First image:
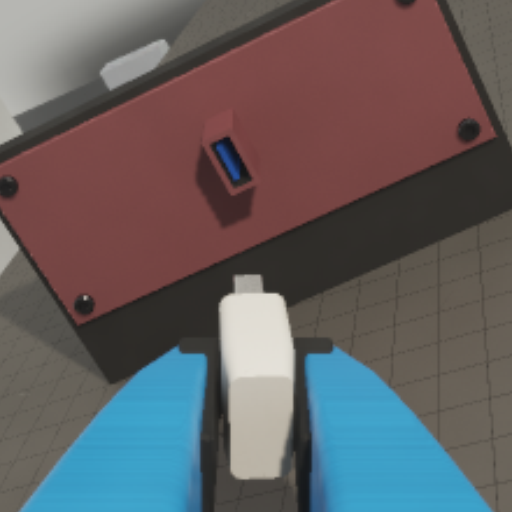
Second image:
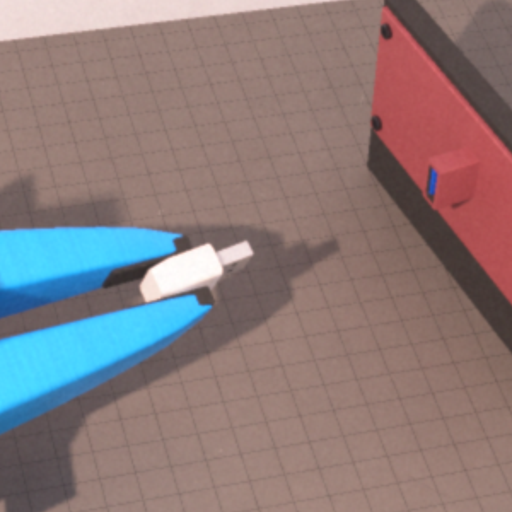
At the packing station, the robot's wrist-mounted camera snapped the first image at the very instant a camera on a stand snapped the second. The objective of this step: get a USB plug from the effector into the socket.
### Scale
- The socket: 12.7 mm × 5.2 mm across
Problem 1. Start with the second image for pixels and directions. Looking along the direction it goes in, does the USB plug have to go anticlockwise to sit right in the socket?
Yes
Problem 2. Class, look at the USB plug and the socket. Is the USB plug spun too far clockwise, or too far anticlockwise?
clockwise
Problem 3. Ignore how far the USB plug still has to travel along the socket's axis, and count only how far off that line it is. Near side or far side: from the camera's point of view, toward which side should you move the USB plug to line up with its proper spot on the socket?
Far side
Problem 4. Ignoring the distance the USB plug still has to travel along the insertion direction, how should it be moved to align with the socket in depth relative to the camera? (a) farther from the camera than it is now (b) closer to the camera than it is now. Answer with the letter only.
a
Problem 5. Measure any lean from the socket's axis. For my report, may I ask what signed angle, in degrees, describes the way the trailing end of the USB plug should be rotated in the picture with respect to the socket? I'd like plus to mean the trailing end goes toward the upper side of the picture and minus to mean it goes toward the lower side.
+3°
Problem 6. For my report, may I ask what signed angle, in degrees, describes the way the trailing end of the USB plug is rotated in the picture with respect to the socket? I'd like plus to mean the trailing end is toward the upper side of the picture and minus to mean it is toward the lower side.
-3°
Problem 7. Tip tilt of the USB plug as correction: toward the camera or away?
As correction, the tip should be tilted 3° toward the camera.
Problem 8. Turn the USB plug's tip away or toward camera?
toward
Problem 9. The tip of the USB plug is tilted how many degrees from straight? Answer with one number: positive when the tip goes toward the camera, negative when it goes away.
-3°
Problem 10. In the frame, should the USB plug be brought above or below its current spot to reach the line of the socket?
Above
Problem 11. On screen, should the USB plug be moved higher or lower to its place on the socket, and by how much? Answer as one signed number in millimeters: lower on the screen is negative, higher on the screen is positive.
+4 mm
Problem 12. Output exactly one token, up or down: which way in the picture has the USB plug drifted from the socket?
down
